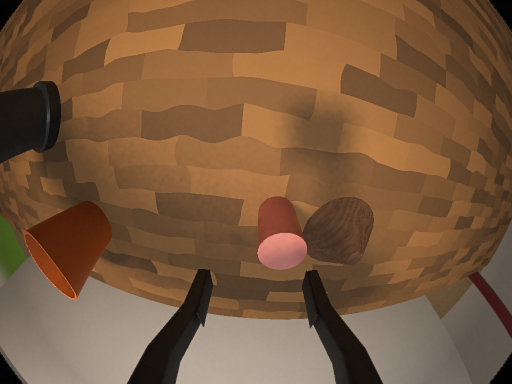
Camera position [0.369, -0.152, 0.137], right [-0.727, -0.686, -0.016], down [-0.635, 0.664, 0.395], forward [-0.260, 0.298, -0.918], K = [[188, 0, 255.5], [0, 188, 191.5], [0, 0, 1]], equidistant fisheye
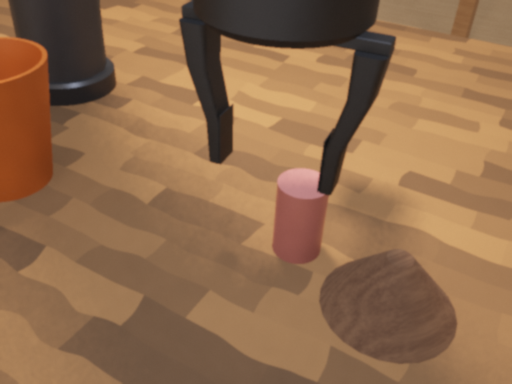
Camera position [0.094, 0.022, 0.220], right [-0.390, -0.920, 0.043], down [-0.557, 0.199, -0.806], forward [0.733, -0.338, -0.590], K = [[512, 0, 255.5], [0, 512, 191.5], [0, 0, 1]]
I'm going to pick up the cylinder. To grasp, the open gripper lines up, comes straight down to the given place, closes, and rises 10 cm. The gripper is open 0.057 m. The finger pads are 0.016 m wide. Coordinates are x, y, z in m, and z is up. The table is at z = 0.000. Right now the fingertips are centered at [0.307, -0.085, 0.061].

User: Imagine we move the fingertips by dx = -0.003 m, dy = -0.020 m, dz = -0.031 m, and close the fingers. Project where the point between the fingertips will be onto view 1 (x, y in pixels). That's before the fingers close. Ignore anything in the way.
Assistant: [281, 234]

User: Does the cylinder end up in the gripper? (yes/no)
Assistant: yes
